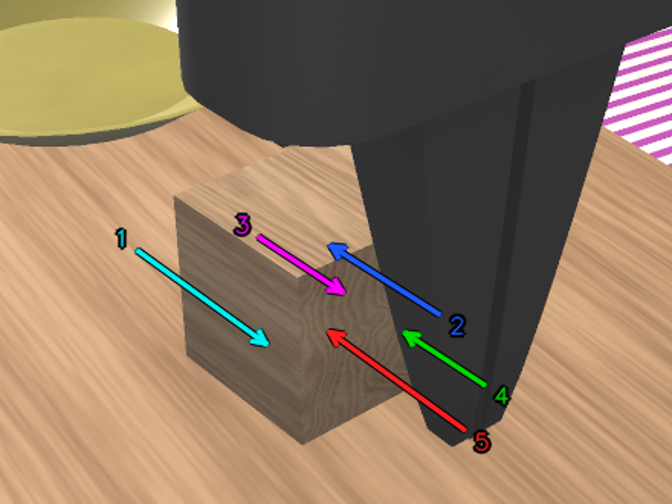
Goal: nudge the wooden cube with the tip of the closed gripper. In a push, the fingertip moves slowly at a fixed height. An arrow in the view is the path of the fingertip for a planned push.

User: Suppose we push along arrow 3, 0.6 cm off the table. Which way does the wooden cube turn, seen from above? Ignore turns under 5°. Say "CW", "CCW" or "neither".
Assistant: CW
